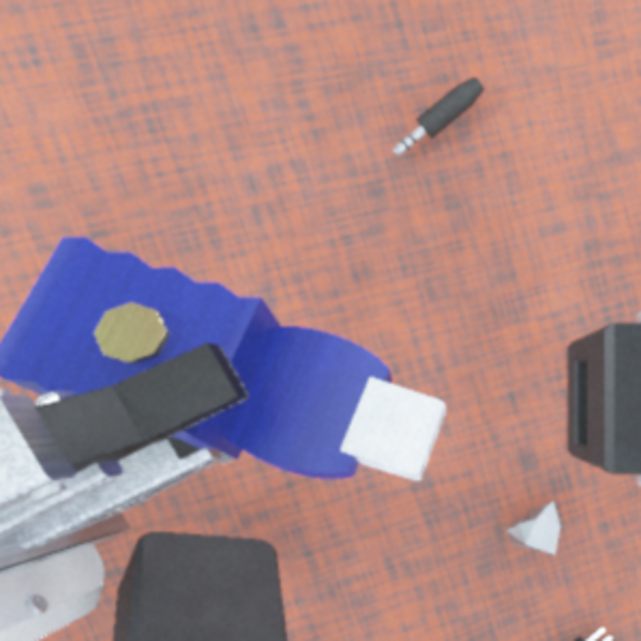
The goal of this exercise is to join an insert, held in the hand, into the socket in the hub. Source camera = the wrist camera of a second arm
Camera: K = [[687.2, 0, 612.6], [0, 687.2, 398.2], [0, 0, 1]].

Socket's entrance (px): [580, 403]
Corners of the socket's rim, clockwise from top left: [574, 362], [586, 359], [586, 446], [574, 442]
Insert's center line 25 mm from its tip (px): [326, 408]
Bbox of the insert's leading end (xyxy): [418, 404, 444, 479]
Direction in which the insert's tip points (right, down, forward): [0.93, 0.32, 0.15]
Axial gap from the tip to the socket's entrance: 34.6 mm
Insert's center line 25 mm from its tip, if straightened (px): [318, 444]
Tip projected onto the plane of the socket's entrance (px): [577, 440]
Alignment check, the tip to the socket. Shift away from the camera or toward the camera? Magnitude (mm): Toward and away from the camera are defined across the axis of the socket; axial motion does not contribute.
Hard to tell from this view: somewhere between 14.0 mm toward and 2.0 mm toward. I'd look again from closer, or from another side.
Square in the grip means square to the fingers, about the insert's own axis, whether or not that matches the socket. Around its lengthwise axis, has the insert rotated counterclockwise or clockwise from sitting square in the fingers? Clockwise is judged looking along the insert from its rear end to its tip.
Counterclockwise
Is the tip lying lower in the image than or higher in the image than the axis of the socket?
Lower
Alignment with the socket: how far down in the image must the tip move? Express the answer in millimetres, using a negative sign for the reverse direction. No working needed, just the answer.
-9.2
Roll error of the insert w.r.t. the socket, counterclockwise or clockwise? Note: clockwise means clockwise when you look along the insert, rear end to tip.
Counterclockwise
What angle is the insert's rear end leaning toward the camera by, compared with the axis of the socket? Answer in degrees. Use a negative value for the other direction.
-4
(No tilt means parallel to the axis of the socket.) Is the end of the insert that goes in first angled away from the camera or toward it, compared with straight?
toward
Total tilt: 19 degrees
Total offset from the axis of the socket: 10.4 mm
